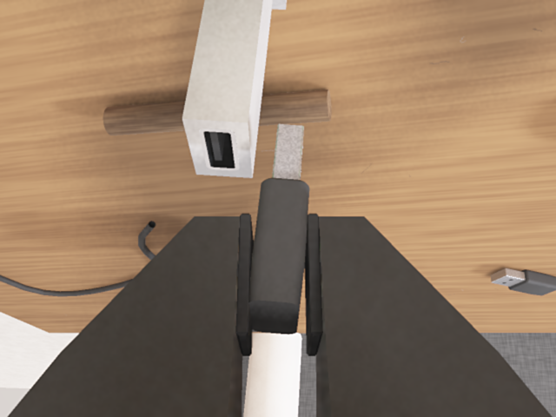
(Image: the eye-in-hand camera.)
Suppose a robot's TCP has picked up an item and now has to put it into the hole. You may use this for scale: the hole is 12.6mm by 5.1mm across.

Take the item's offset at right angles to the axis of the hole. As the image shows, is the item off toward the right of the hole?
Yes
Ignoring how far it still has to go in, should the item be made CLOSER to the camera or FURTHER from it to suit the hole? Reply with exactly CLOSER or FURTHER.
FURTHER
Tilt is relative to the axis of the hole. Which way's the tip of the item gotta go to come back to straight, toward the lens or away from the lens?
Toward
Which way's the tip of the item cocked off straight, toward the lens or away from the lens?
Away
